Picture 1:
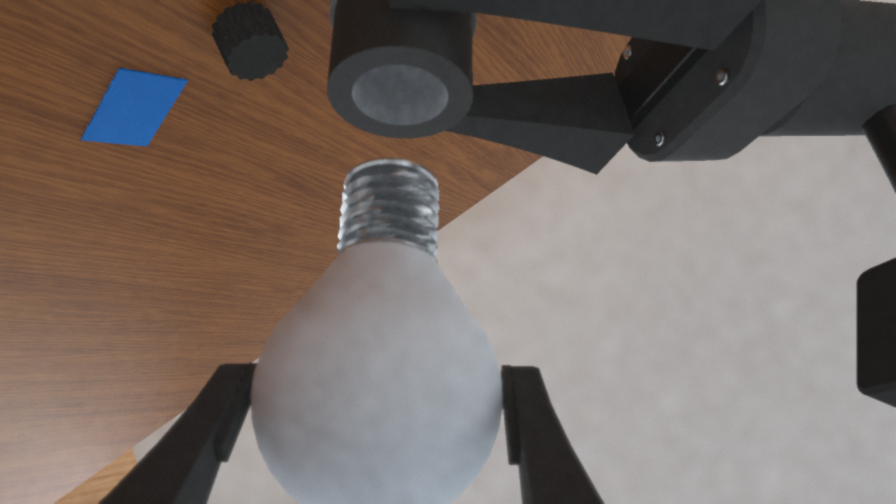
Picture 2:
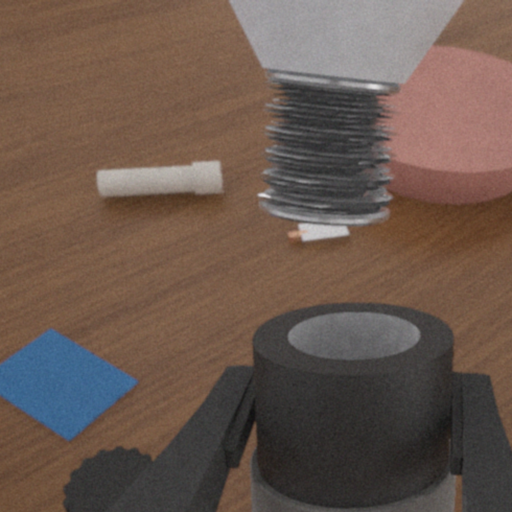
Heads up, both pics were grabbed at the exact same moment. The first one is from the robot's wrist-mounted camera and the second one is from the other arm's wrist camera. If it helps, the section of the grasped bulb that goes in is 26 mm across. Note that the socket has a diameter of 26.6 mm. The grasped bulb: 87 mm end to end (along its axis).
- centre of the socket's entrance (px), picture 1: [400, 96]
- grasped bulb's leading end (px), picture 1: [391, 184]
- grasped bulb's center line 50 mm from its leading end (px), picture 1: [381, 358]
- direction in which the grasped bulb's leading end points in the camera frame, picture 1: [0.01, -0.87, 0.50]
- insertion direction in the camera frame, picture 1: [0.01, -0.90, 0.43]
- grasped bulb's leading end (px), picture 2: [325, 213]
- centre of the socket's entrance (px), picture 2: [354, 333]
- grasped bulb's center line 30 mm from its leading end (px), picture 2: [336, 53]
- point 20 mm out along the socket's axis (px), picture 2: [354, 238]
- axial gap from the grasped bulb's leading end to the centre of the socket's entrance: 25 mm
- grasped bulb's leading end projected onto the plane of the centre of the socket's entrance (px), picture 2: [326, 333]
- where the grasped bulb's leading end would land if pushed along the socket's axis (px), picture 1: [395, 109]
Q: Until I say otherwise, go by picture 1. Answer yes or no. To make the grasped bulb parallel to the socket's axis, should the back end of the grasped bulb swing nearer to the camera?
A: no
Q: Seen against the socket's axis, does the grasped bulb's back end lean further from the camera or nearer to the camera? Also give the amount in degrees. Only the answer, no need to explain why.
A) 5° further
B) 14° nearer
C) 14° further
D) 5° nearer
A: D
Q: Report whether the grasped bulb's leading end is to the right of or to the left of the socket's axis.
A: left
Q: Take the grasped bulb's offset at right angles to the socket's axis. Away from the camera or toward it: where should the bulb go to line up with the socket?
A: Toward it
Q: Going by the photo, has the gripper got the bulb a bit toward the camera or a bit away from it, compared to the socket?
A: A bit away from the camera, 6 mm.
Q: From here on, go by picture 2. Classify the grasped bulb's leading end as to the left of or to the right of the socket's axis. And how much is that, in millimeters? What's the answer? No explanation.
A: left, 6 mm
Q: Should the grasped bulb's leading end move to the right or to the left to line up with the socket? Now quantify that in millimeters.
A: right, 6 mm
